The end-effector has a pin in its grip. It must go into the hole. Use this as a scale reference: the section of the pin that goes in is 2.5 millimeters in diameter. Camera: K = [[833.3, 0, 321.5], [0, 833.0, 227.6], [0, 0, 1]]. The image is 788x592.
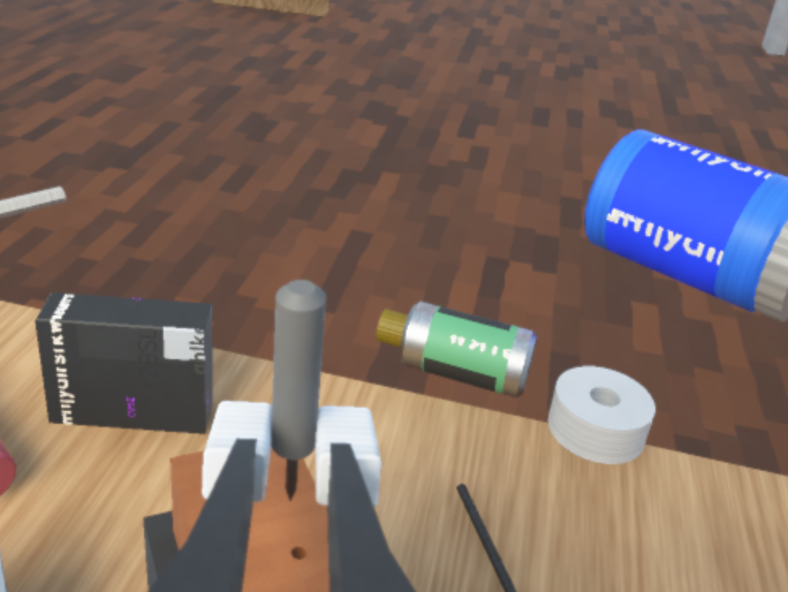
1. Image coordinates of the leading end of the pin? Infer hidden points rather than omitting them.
(290, 500)

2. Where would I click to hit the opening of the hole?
(299, 552)

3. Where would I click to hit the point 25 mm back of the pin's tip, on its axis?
(295, 408)

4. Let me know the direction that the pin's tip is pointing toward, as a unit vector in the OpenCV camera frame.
[-0.06, 0.87, 0.49]

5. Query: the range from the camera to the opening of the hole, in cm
19.0 cm

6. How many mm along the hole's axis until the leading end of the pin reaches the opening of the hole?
13.4 mm

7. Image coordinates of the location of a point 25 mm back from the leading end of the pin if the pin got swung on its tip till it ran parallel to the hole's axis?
(295, 407)

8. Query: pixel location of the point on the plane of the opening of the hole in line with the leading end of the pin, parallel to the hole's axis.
(288, 545)

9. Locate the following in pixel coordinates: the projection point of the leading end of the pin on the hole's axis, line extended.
(301, 507)

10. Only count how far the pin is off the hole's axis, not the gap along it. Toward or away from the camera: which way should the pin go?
Toward the camera
